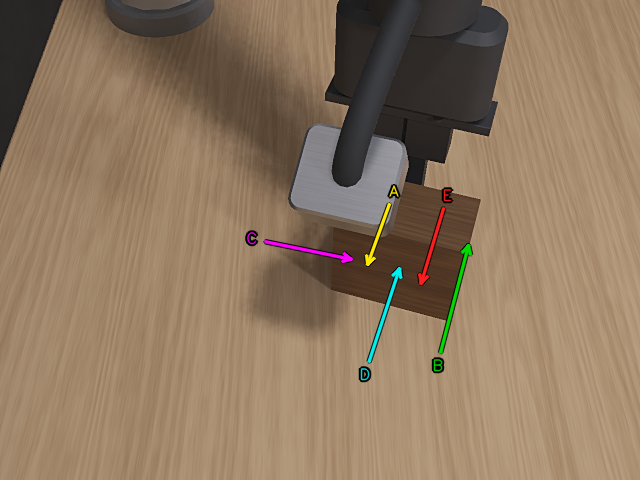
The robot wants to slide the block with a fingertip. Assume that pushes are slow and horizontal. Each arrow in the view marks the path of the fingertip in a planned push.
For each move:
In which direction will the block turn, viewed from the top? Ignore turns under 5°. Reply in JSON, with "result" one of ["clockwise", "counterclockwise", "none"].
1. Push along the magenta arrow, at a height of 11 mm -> {"result": "none"}
